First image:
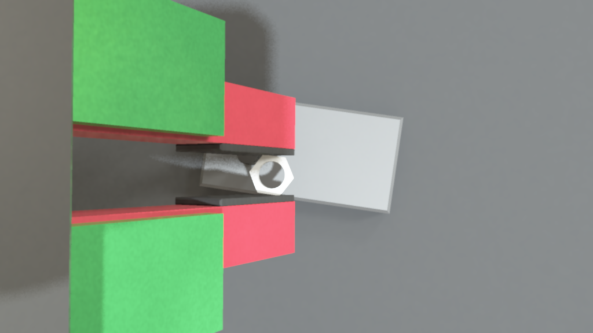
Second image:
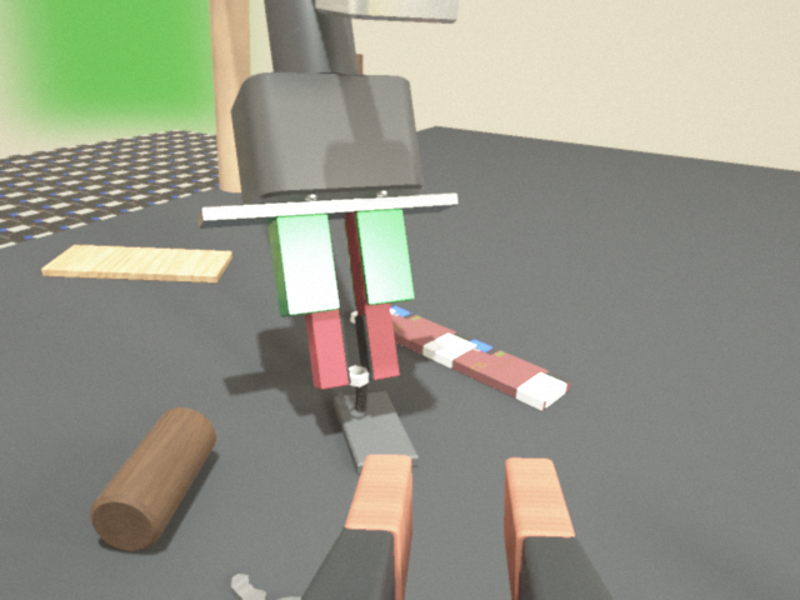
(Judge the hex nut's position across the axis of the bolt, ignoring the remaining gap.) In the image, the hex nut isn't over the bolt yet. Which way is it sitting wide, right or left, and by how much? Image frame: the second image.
Left, 2.5 mm
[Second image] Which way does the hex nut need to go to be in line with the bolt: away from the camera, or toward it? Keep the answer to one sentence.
It needs to go away from the camera.
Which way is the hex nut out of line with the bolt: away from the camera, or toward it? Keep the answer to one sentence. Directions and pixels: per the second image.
It is out of line toward the camera.
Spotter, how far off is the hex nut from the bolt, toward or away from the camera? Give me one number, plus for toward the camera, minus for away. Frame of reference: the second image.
+9.1 mm
